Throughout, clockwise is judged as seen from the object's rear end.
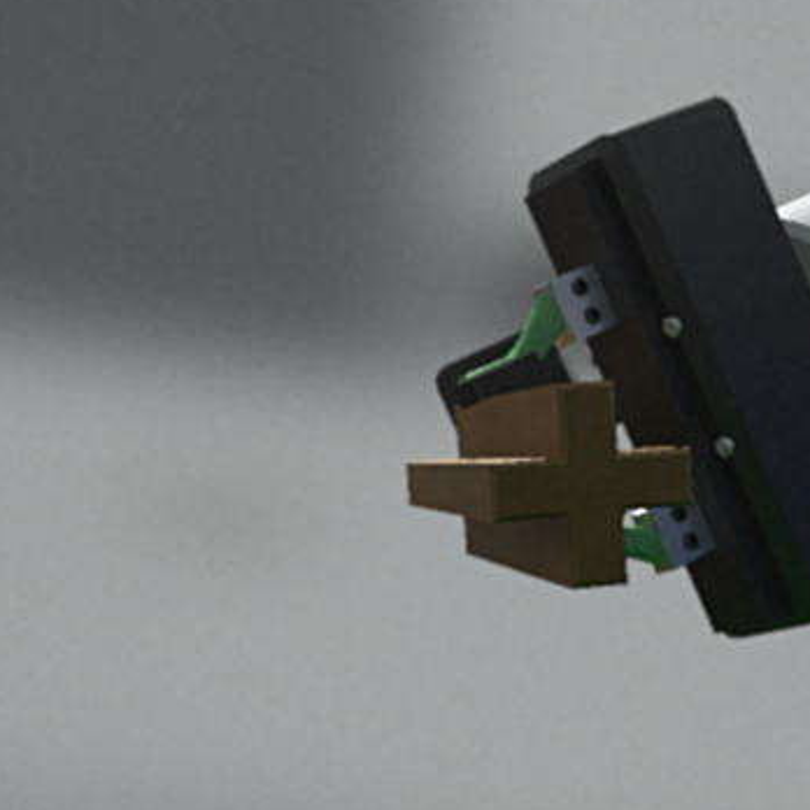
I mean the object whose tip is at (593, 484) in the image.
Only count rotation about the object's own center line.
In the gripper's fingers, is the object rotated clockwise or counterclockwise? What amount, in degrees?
counterclockwise, 19°

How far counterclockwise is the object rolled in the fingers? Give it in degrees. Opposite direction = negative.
+19
